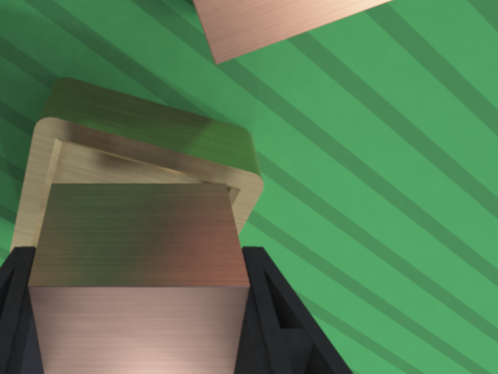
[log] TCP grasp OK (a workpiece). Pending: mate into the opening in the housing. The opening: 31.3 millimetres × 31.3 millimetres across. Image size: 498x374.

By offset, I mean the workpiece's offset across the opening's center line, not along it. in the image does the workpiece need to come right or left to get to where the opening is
left
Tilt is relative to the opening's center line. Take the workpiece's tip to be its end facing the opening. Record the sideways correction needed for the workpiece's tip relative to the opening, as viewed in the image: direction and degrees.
Right, 3°
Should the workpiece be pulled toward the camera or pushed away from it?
pushed
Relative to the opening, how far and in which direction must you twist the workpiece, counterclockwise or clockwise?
Twist it 16° clockwise.
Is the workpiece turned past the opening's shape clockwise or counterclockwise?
counterclockwise
